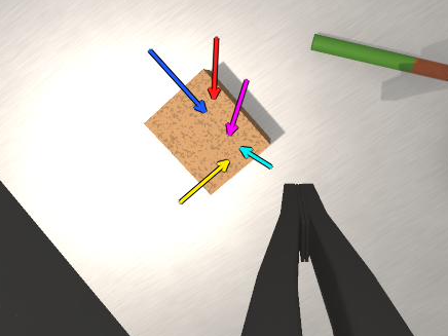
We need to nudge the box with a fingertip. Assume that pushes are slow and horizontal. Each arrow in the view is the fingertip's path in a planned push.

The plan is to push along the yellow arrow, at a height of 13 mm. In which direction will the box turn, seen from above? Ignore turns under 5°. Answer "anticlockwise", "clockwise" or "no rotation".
anticlockwise
